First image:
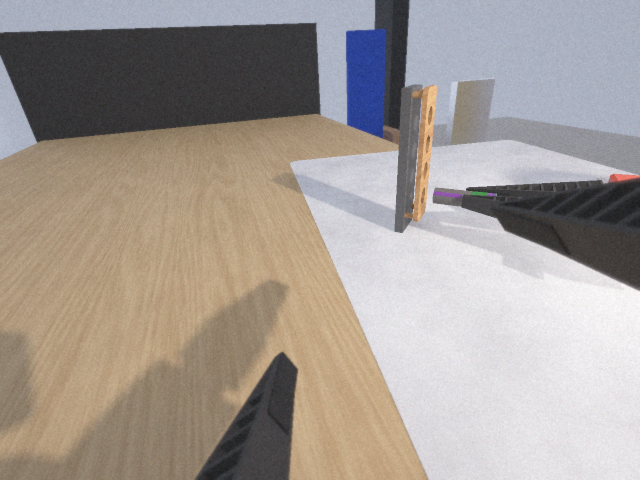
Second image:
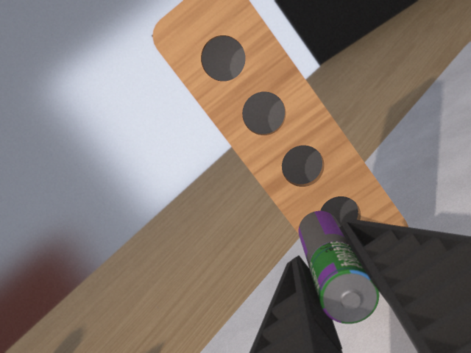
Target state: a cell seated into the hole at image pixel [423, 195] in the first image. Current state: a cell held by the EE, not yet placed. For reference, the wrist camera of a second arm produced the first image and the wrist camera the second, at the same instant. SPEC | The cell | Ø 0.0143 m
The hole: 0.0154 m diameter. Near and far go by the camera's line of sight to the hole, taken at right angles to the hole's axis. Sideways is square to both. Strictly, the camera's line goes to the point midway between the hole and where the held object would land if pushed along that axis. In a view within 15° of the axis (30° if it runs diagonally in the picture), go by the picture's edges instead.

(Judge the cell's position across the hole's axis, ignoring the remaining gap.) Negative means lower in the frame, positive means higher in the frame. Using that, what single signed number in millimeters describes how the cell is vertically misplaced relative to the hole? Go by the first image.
+1.3 mm

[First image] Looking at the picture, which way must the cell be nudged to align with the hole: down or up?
Down

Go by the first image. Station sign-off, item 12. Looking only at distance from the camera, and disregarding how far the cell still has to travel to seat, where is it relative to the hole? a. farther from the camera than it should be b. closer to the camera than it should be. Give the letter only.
b

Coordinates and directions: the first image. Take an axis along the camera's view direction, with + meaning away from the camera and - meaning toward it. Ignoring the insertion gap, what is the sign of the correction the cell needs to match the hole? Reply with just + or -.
+
